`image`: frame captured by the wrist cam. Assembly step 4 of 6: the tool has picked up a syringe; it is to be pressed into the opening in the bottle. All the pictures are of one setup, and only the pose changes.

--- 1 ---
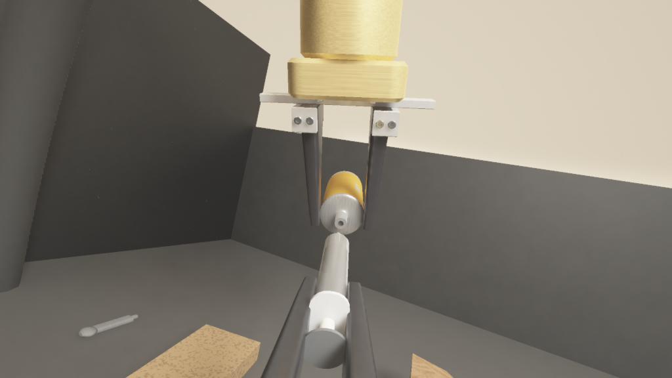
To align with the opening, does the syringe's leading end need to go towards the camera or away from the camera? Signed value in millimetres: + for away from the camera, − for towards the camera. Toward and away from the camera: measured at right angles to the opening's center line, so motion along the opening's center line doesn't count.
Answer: -0.6
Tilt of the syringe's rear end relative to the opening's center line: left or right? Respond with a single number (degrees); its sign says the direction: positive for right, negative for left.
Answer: 0
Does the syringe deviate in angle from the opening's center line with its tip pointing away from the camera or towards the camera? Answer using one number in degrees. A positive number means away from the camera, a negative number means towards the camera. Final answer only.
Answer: 0
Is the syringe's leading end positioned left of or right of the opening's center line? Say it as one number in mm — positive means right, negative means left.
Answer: -1.1
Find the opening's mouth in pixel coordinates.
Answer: (340, 223)
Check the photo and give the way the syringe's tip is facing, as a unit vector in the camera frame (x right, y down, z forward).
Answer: [0.06, -0.31, 0.95]

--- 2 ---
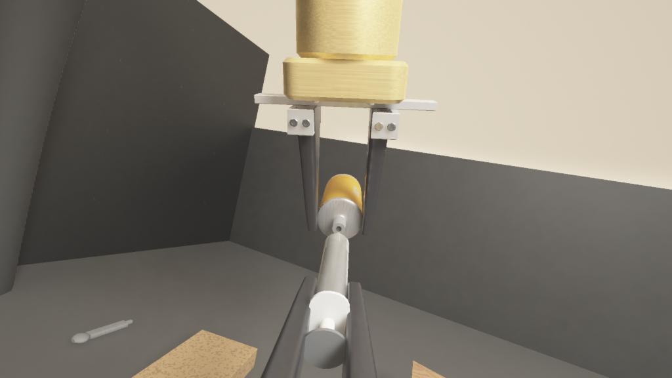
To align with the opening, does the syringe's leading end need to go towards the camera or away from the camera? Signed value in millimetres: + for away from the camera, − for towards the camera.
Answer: 0.0
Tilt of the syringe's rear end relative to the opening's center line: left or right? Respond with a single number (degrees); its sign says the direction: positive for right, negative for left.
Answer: 0
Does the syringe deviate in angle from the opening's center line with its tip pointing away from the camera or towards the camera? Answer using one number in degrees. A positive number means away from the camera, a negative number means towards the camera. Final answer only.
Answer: 0
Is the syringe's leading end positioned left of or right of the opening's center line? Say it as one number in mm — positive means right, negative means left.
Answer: 0.0
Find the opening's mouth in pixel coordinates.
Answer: (338, 228)
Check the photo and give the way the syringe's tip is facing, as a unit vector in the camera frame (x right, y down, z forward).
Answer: [0.06, -0.31, 0.95]

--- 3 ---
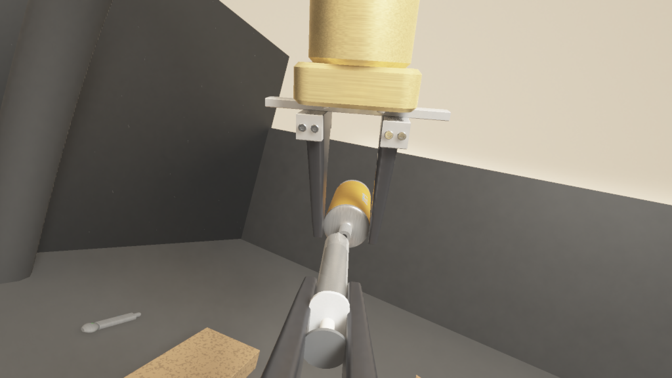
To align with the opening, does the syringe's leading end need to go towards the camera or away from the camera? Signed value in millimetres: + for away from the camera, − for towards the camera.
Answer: 2.8
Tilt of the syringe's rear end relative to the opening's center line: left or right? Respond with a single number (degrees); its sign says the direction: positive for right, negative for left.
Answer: 4
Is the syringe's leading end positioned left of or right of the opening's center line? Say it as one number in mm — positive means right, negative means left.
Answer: -4.8
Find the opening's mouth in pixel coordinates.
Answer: (344, 236)
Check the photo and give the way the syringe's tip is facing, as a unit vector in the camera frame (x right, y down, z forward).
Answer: [0.06, -0.31, 0.95]

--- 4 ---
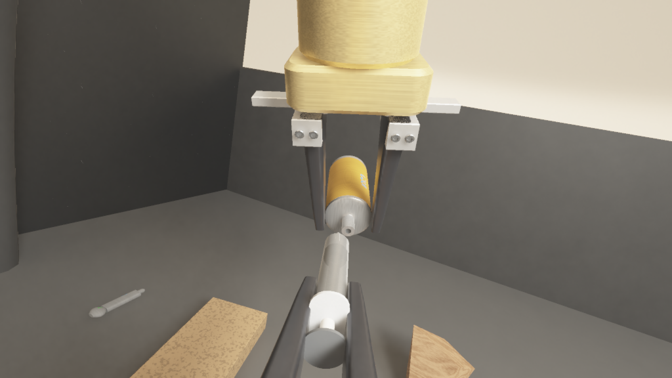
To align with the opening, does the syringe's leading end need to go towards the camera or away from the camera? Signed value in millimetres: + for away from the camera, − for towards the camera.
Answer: -0.9
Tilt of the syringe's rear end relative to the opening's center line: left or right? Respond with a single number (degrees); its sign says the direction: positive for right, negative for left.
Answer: -2
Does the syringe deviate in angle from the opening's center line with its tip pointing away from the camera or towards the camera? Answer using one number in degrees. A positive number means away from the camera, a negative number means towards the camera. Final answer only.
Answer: 13
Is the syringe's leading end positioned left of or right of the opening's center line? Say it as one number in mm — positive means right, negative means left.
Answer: -7.4
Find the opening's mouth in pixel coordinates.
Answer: (348, 231)
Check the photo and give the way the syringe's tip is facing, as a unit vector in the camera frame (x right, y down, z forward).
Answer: [0.06, -0.31, 0.95]

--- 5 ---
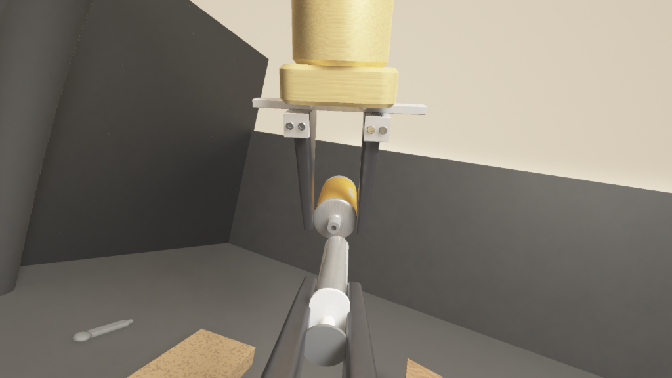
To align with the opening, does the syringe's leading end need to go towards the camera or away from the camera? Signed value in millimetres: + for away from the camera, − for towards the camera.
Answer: 0.8
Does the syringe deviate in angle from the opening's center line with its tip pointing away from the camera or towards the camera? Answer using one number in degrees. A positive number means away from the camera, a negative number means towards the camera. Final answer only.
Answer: 2
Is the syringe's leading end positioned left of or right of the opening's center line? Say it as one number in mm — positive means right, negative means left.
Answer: 4.2
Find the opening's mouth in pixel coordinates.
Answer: (333, 228)
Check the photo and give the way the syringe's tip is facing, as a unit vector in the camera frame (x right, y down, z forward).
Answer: [0.06, -0.27, 0.96]

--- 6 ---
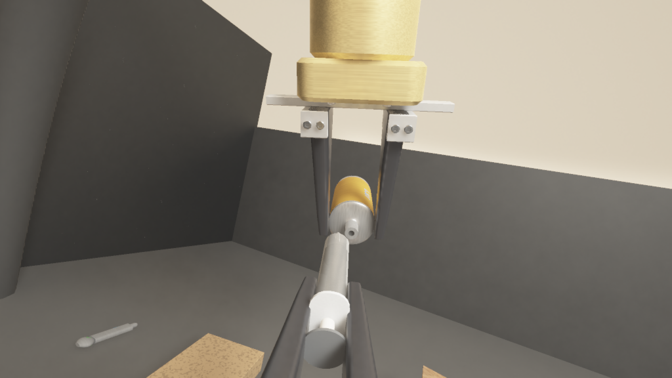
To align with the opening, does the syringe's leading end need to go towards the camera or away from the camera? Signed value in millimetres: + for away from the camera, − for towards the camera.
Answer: 0.1
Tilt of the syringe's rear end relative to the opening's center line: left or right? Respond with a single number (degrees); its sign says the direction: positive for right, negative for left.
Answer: 0
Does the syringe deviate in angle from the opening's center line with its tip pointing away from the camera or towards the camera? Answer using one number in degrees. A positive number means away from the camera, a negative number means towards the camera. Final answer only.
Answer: 0
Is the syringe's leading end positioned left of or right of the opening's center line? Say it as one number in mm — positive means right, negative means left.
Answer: -9.8
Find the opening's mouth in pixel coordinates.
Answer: (351, 233)
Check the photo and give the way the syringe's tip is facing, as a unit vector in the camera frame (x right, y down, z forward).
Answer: [0.06, -0.31, 0.95]

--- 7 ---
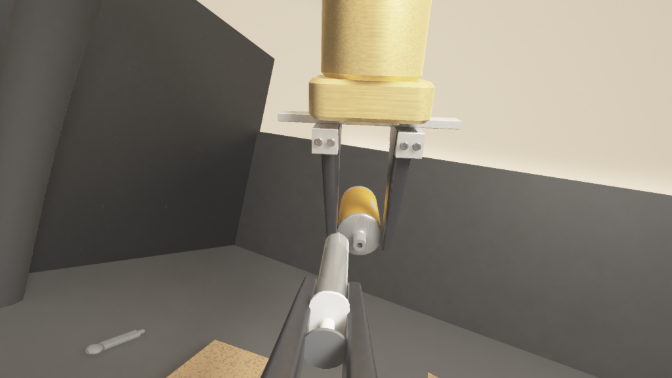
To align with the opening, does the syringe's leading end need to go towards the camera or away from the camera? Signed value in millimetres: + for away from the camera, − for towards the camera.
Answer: 11.5
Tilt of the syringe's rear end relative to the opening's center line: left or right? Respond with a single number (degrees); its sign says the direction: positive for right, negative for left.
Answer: 0
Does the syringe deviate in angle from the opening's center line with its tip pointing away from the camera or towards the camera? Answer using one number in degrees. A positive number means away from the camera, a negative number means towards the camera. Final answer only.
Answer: 0
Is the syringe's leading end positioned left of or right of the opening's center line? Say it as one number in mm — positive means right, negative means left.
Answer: -16.5
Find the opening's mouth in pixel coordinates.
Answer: (359, 245)
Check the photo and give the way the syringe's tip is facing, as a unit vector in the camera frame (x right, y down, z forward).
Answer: [0.06, -0.31, 0.95]

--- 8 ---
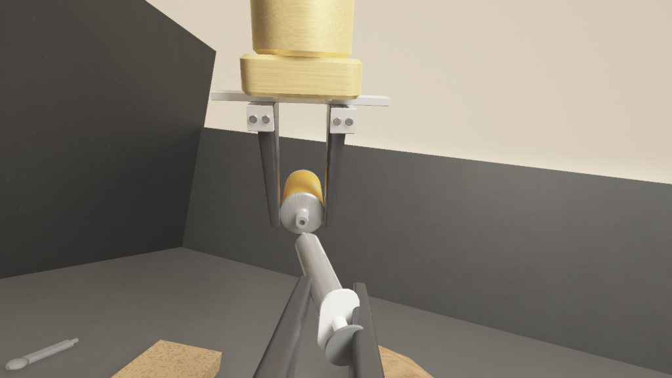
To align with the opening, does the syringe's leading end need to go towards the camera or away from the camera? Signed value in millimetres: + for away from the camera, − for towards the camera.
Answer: -1.1
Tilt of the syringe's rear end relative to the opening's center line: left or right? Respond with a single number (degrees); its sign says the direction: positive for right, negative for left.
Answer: 11
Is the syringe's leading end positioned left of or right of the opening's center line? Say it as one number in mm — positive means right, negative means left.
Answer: 1.0
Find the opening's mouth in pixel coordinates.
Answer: (302, 222)
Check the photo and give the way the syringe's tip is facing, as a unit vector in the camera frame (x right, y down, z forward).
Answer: [-0.27, -0.31, 0.91]
